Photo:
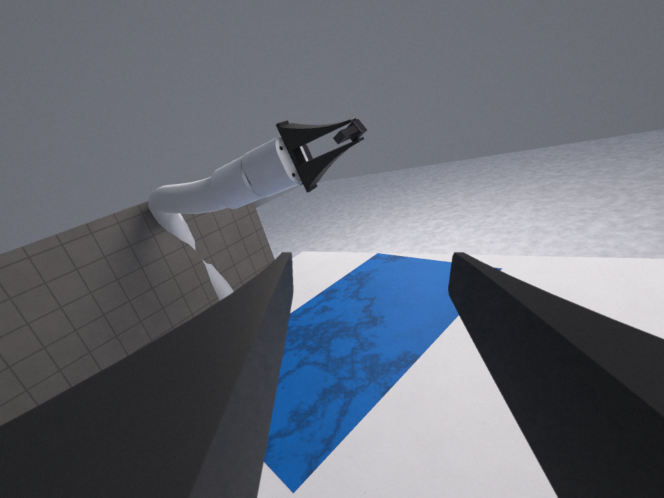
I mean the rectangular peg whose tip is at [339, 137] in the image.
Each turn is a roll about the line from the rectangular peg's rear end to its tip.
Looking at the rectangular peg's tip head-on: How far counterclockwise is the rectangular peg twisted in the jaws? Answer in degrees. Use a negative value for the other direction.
19.4
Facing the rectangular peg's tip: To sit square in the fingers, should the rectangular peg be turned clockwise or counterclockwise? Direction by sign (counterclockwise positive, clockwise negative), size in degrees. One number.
-19.4
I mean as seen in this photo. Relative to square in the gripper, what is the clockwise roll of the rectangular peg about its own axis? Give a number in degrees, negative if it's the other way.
-19.4
